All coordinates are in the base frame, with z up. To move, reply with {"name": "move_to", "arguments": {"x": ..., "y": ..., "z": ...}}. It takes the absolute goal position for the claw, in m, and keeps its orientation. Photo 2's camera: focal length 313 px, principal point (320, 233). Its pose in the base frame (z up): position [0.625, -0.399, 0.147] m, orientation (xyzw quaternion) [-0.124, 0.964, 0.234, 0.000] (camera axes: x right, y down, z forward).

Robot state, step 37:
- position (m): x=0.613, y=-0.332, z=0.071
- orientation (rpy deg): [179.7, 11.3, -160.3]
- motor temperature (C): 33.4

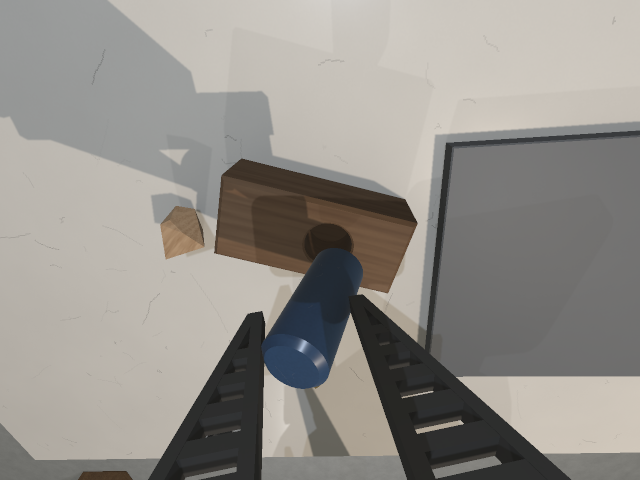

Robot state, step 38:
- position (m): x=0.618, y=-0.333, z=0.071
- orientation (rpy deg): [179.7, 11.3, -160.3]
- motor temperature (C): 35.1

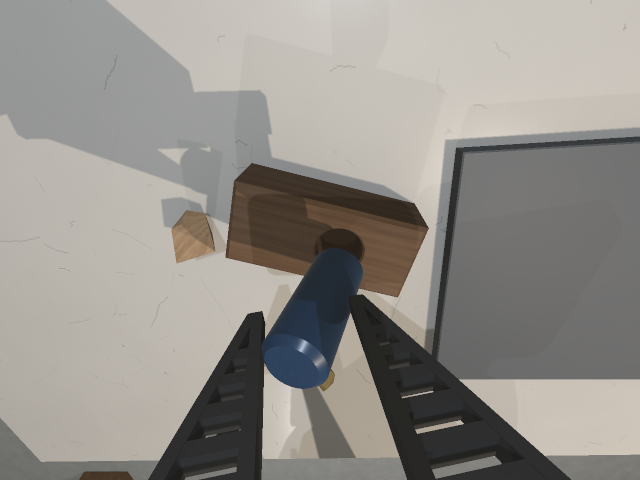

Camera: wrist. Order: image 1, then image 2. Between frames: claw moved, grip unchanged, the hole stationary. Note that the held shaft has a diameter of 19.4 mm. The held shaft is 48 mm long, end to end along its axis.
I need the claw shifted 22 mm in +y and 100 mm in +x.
{"name": "move_to", "arguments": {"x": 0.718, "y": -0.311, "z": 0.071}}
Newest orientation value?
[179.7, 11.3, -160.3]
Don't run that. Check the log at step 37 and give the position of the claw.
x=0.613, y=-0.332, z=0.071
